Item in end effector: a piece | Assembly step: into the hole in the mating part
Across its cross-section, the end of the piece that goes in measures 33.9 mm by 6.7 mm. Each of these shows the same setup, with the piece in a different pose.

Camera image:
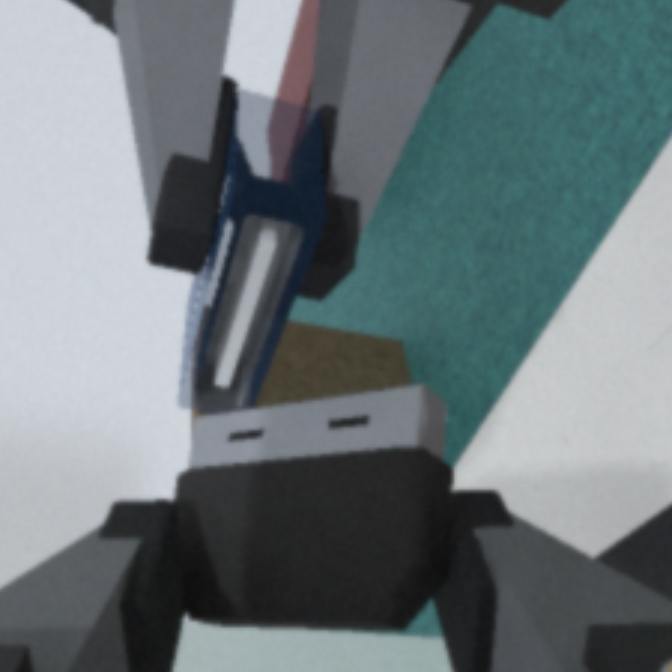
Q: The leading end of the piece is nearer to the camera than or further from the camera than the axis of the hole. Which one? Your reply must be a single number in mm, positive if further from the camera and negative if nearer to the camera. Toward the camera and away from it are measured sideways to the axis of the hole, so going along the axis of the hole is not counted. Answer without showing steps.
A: +2.9

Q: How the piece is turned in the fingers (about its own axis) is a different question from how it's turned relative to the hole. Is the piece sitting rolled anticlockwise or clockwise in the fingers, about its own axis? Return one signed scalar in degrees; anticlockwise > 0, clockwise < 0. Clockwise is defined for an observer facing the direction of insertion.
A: +32

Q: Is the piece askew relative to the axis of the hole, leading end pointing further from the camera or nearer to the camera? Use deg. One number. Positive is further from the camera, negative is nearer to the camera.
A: -19

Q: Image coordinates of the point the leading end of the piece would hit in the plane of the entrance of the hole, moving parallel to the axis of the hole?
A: (310, 341)

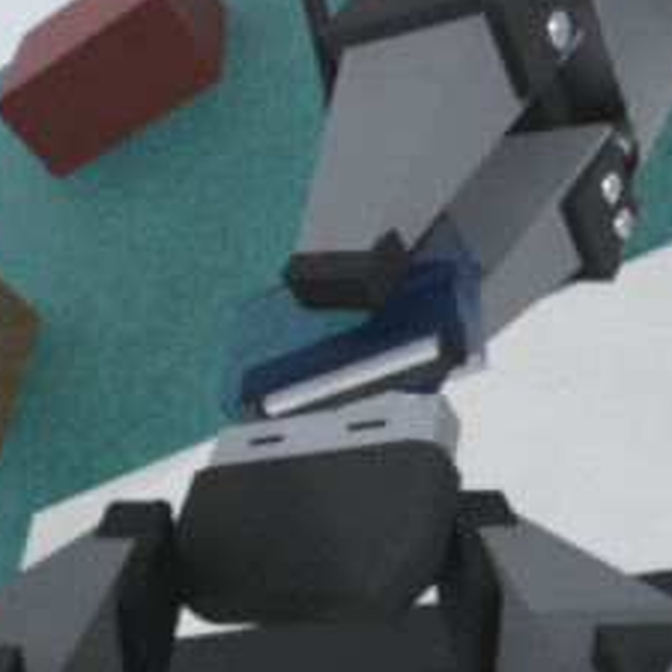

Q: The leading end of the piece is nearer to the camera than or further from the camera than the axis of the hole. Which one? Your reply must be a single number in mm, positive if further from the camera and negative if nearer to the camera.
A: -2.5

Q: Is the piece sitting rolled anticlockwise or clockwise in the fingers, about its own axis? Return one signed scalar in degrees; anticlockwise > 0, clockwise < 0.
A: +29

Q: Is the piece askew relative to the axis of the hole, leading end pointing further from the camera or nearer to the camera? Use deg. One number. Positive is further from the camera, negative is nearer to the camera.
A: -5

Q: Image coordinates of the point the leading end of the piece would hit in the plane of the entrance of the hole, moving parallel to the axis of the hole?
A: (337, 373)

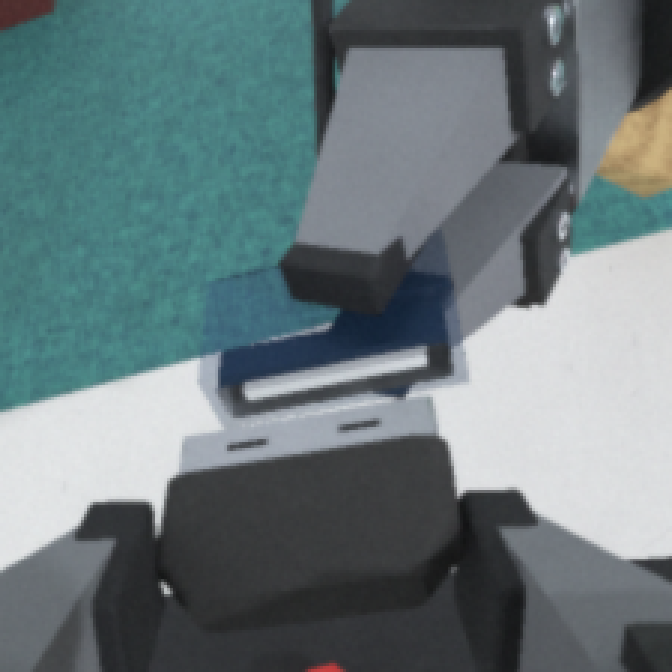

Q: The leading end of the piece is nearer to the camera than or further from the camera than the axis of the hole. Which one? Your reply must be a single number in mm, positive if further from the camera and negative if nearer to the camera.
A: -2.3

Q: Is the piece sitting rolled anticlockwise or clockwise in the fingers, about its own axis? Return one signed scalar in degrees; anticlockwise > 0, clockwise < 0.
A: +14

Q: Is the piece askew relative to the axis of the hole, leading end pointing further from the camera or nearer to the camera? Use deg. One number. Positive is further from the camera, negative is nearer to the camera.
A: +3

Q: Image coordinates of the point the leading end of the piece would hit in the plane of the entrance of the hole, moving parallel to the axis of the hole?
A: (309, 372)

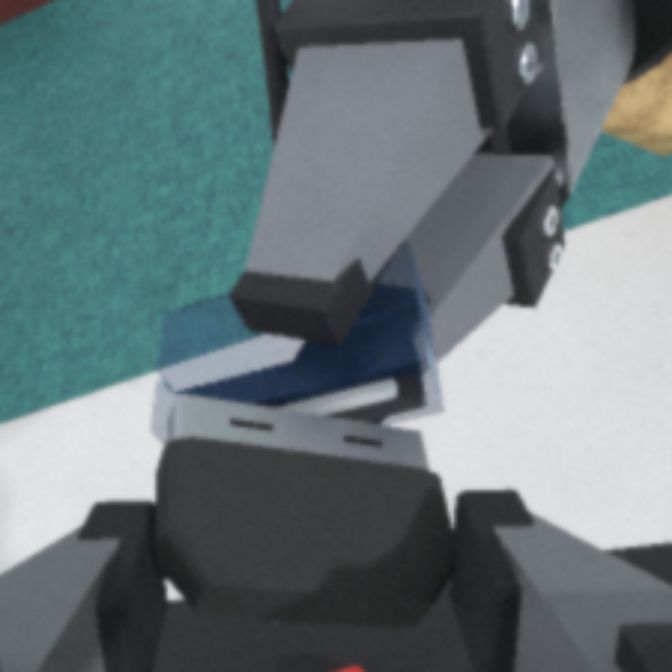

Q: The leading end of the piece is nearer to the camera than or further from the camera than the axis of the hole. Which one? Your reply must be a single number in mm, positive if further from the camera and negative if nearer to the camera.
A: 0.0

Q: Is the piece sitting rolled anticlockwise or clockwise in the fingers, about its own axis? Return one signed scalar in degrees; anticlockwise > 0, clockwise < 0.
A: -19

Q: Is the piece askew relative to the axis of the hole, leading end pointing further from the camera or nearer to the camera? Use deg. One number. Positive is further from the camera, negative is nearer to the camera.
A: +2

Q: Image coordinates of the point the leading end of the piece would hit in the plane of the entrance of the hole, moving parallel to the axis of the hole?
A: (298, 421)

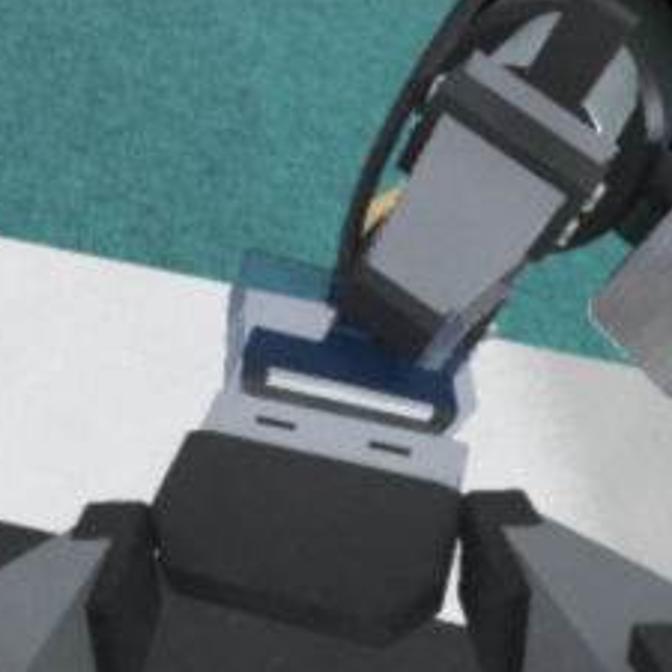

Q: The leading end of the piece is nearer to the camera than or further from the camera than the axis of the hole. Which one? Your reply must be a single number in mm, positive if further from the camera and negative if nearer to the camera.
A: -11.5

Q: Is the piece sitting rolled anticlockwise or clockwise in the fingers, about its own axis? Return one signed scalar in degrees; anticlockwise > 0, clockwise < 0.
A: +2

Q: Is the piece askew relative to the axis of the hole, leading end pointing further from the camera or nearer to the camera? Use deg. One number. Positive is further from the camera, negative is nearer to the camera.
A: +2

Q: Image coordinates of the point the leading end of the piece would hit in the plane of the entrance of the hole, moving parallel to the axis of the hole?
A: (336, 352)

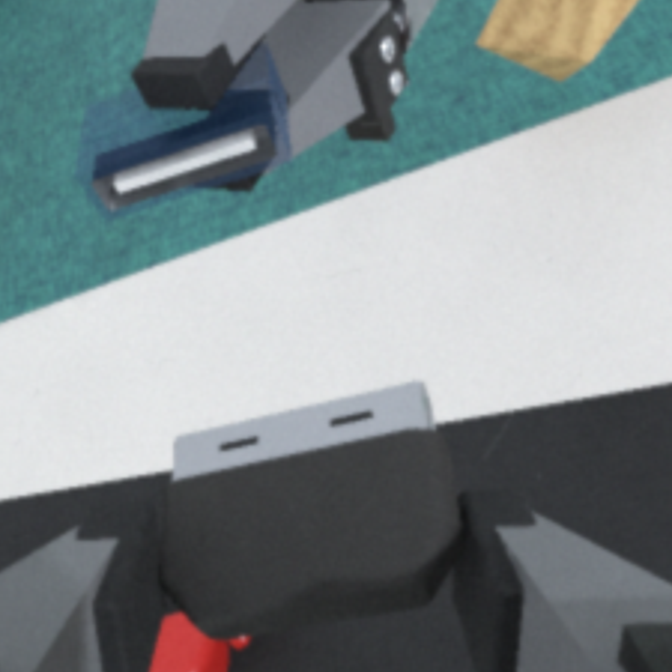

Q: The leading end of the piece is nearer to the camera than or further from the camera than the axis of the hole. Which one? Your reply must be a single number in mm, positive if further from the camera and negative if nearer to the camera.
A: -7.5

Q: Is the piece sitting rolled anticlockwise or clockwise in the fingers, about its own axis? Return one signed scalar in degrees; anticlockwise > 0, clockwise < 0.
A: +17

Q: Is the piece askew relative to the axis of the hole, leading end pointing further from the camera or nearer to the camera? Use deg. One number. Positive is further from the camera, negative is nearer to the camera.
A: -2

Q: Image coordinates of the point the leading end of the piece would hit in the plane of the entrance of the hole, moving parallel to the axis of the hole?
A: (279, 134)

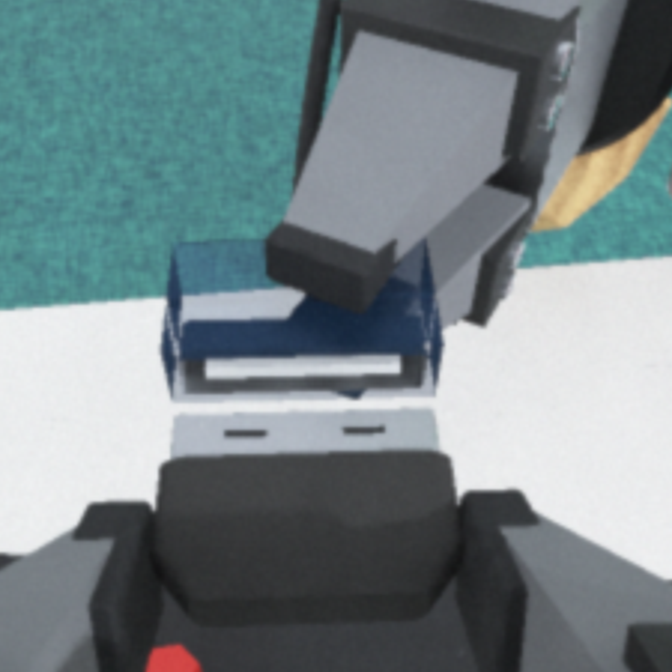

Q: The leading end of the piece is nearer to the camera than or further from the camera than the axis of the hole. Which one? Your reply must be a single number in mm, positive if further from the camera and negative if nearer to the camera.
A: 0.0

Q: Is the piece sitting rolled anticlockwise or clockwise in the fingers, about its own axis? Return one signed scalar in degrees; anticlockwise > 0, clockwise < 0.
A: 0

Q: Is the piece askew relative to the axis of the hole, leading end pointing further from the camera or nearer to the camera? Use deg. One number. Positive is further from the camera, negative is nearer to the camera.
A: 0

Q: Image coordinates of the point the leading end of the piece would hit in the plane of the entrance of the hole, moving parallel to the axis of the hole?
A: (303, 375)

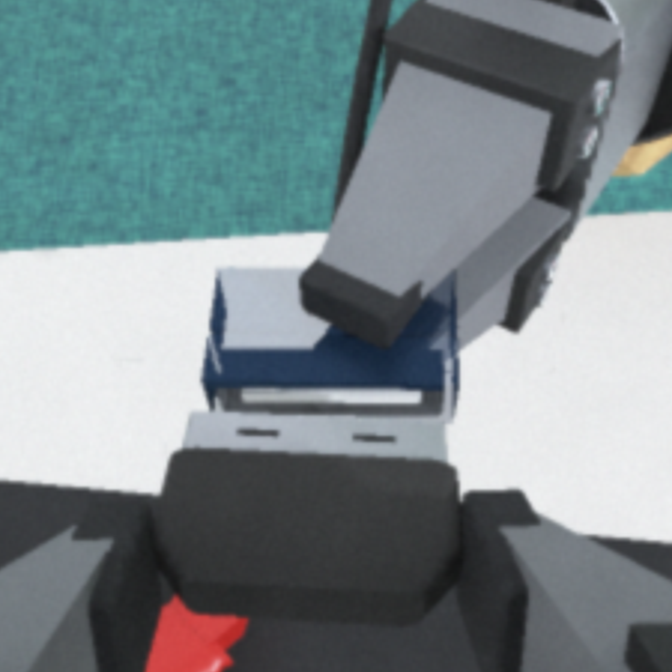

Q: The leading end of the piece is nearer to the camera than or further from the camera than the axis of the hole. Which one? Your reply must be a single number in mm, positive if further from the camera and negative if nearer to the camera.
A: -9.8

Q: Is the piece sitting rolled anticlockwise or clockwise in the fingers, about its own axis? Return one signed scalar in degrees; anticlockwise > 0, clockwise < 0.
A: -1

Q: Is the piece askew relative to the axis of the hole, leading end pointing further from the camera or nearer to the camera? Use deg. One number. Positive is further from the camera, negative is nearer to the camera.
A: +12

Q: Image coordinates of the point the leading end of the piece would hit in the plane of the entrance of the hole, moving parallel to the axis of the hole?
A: (321, 364)
